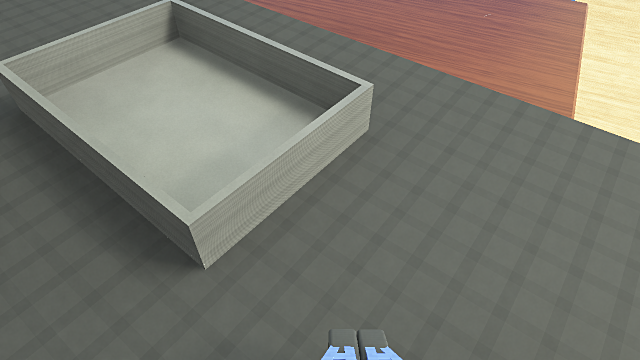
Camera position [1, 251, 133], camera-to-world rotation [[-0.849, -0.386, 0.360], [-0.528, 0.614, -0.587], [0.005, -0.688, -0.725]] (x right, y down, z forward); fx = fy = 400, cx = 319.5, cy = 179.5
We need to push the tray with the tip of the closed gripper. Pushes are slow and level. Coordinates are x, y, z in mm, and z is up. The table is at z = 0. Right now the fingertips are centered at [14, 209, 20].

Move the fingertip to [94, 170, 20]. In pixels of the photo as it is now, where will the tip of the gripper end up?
[230, 158]

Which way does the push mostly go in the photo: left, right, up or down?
up

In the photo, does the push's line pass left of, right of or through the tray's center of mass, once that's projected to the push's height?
Through it

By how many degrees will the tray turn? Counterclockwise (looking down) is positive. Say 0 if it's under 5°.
0

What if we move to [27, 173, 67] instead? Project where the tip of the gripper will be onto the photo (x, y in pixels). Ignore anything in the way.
[390, 131]
